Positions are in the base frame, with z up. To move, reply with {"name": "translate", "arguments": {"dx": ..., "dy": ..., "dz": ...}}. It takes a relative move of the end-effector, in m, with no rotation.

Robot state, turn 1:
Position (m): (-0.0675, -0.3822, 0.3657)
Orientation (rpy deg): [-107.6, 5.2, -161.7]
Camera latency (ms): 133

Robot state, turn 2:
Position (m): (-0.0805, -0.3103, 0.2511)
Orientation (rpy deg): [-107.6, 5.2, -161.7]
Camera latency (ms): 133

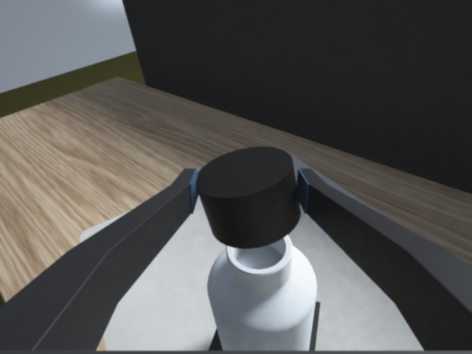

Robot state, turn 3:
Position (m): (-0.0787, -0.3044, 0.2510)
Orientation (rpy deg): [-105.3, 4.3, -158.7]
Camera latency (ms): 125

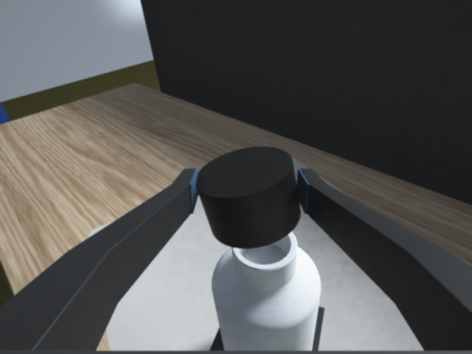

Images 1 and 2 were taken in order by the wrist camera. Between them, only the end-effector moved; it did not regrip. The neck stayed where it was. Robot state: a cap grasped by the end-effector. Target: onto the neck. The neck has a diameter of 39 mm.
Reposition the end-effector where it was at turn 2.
{"name": "translate", "arguments": {"dx": -0.0018, "dy": -0.0059, "dz": 0.0001}}
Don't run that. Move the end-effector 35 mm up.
{"name": "translate", "arguments": {"dx": 0.0000, "dy": 0.0000, "dz": 0.0350}}
